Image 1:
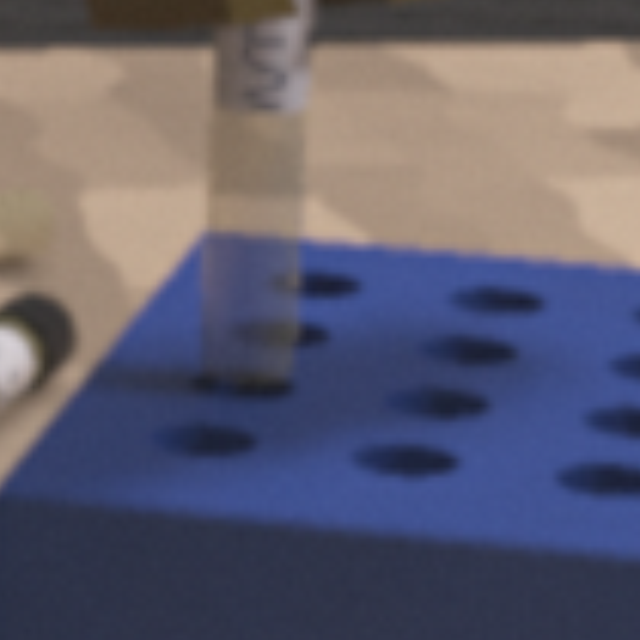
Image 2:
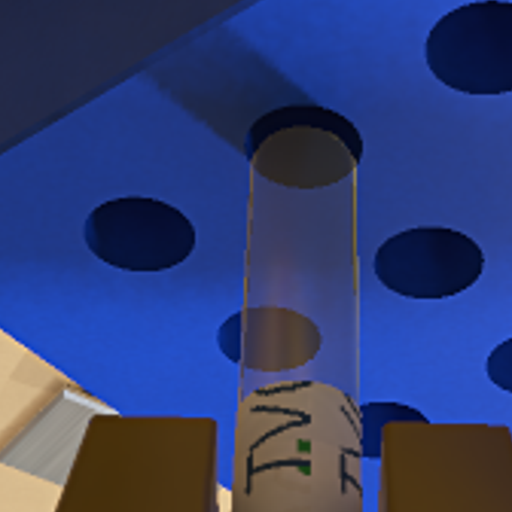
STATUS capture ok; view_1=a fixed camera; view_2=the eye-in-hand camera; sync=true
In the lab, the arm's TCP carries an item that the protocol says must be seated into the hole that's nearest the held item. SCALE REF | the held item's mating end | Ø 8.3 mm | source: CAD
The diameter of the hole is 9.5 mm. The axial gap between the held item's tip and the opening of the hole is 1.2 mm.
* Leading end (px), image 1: [245, 372]
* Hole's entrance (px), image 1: [243, 385]
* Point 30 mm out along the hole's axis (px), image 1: [260, 54]
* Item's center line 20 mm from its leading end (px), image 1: [257, 152]
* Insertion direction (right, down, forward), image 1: [-0.01, 0.92, 0.38]
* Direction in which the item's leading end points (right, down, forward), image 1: [-0.02, 0.93, 0.37]
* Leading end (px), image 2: [303, 160]
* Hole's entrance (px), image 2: [303, 147]
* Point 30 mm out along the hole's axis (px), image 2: [293, 472]
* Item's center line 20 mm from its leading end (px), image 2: [299, 364]
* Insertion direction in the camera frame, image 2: [0.01, -0.67, 0.75]
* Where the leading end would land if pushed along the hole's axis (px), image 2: [303, 149]
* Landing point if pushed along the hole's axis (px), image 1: [244, 385]
